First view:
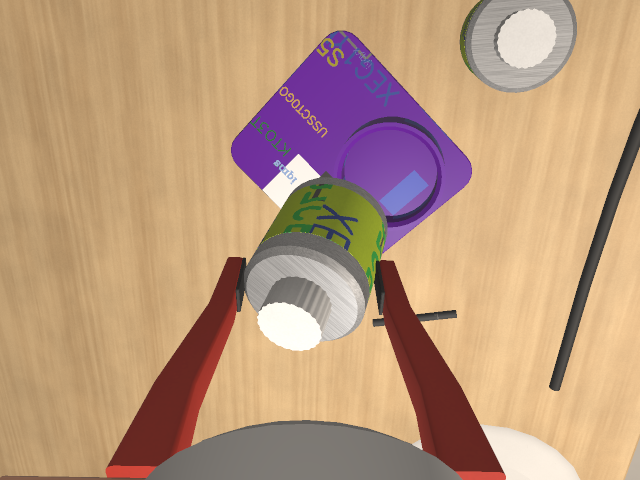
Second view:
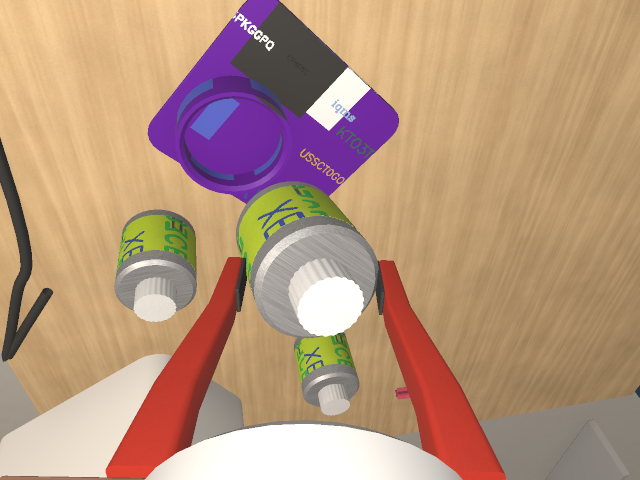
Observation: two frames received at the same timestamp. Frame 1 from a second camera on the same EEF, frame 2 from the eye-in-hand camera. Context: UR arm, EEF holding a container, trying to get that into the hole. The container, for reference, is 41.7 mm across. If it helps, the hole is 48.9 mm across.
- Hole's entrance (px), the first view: [388, 178]
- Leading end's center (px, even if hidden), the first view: [335, 221]
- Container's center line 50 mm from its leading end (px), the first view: [297, 309]
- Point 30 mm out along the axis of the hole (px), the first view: [383, 196]
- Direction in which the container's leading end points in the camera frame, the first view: [0.28, -0.59, 0.76]
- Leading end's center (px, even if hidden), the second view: [287, 229]
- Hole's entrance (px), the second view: [235, 146]
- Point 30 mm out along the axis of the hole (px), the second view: [239, 180]
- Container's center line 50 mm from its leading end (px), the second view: [323, 293]
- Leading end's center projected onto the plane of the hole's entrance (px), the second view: [267, 144]
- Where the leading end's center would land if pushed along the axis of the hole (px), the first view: [356, 176]
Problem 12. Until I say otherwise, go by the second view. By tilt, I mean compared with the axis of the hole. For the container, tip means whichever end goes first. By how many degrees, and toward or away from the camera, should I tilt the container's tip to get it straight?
14.4 degrees, toward the camera.
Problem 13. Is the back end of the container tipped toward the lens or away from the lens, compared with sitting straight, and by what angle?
Toward the lens, 14.4°
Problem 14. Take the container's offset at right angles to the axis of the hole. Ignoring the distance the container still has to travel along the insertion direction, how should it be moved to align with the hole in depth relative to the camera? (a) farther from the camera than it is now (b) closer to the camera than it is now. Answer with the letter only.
b
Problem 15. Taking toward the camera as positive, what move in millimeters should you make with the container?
1.5 mm
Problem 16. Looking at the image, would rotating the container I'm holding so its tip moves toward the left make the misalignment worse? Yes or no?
Yes
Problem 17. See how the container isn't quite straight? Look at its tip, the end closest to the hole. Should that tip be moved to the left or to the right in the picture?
Right
